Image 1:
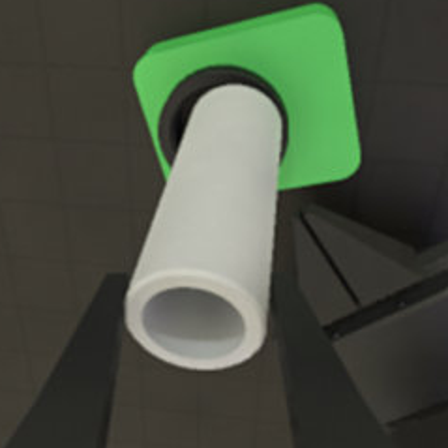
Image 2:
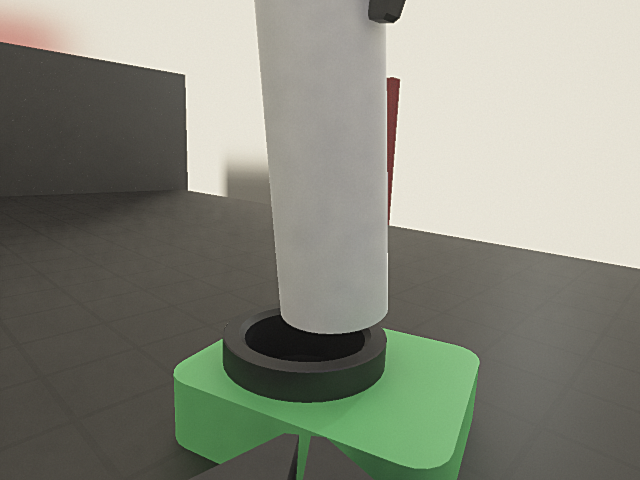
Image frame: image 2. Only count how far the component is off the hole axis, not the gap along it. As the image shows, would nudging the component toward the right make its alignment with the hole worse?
Yes
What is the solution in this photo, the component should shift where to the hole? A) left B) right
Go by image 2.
A
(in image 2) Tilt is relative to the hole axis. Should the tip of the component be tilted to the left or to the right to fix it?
The tip should be tilted to the left.
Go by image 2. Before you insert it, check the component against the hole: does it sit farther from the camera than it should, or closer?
Farther
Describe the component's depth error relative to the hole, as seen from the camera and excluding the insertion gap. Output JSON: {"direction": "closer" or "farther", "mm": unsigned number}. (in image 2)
{"direction": "farther", "mm": 1.5}
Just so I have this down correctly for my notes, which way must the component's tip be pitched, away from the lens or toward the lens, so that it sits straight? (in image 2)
Toward
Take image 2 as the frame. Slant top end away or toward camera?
away
